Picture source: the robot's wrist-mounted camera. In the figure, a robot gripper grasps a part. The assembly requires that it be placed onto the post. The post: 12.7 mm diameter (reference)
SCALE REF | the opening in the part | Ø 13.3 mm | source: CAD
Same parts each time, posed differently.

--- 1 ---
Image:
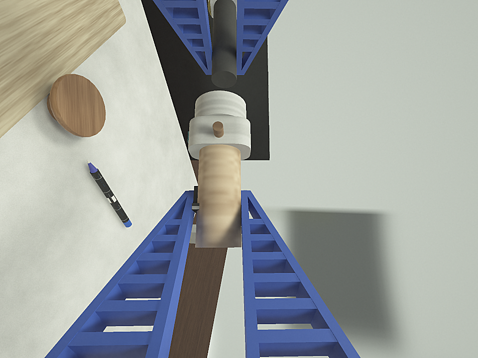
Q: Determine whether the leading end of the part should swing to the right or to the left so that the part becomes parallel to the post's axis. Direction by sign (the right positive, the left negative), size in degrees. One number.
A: 0
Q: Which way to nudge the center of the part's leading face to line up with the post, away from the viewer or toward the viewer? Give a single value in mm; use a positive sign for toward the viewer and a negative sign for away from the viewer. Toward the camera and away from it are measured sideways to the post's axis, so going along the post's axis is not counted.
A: -1.6
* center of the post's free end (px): (224, 79)

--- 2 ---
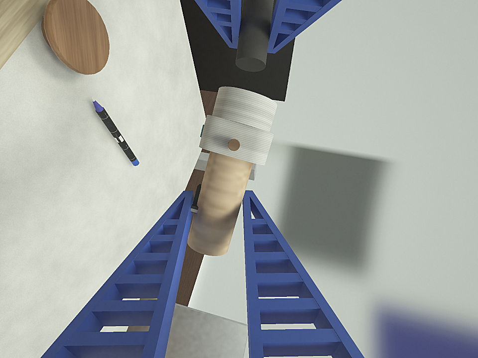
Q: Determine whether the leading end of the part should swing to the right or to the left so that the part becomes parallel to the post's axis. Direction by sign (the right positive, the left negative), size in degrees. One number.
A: -9
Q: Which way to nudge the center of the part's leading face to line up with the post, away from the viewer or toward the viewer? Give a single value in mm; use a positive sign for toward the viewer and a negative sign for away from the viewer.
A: -5.6
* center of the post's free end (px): (250, 64)

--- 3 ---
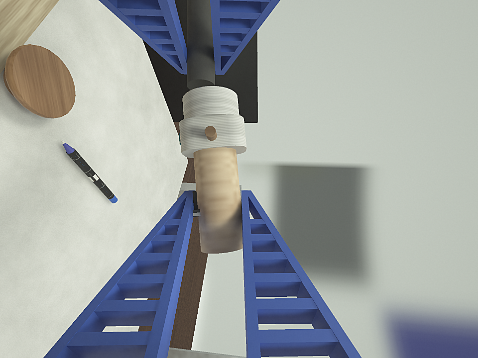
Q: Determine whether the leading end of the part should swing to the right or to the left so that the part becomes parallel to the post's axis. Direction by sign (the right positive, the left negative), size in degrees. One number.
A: 4
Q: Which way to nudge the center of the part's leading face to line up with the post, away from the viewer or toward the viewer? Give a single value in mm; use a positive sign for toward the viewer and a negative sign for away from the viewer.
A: -2.9
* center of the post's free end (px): (201, 86)

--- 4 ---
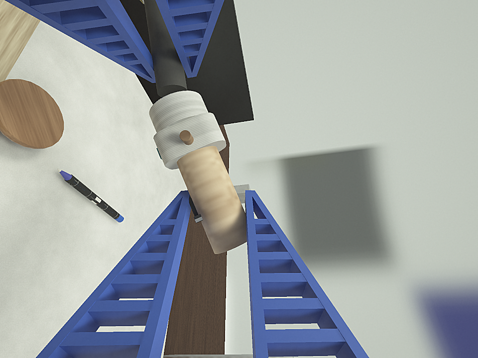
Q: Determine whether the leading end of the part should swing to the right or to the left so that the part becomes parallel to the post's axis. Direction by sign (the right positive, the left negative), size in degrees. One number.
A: 14
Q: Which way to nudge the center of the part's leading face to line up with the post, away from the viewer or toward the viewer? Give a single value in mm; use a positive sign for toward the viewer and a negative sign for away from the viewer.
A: 2.5
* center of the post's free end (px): (172, 92)

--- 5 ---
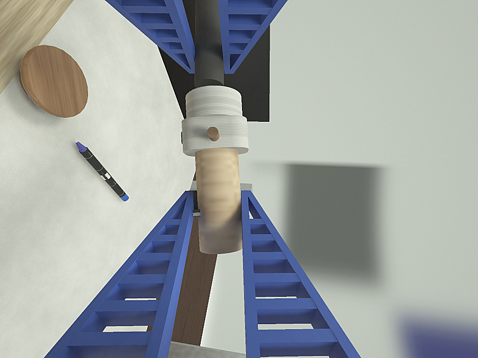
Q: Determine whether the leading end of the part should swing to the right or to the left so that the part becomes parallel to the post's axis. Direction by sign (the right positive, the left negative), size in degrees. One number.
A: 3
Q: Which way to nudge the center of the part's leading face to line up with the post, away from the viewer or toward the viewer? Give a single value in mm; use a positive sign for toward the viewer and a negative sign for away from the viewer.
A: -0.3
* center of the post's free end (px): (209, 86)

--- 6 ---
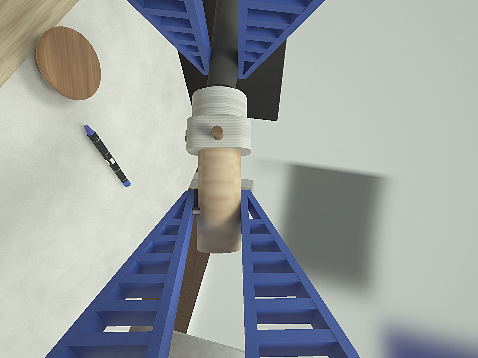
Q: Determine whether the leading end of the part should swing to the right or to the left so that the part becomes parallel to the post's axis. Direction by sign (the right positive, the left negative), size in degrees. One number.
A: 6
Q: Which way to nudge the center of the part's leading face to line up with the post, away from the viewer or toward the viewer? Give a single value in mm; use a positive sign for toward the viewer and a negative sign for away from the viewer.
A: -0.2
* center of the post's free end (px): (220, 89)

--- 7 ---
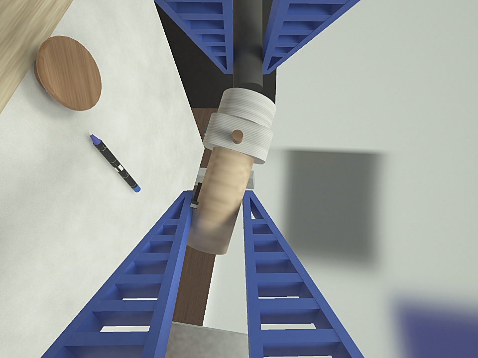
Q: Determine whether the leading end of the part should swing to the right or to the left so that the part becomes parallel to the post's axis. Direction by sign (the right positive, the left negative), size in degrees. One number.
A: -17
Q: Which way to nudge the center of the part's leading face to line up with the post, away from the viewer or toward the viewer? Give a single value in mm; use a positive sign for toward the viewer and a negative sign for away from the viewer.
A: 1.4
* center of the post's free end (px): (247, 88)
